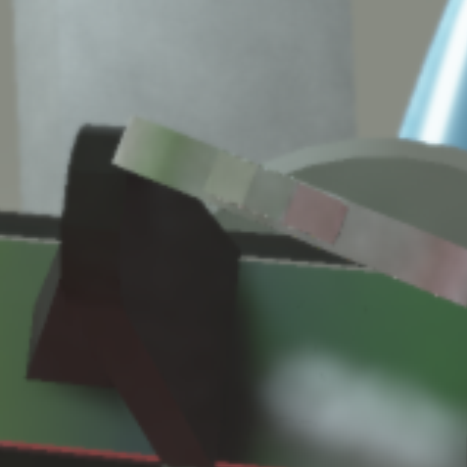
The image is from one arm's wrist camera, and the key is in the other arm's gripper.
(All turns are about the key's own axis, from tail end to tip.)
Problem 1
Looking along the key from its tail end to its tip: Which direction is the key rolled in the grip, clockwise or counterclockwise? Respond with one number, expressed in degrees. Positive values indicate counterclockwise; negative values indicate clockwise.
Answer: 17

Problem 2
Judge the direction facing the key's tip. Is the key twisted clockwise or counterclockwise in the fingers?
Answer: Clockwise

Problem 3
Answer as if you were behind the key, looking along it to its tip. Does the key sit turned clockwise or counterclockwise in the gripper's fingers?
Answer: Counterclockwise

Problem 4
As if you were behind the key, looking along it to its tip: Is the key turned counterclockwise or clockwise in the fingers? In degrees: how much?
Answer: Counterclockwise, 17 deg
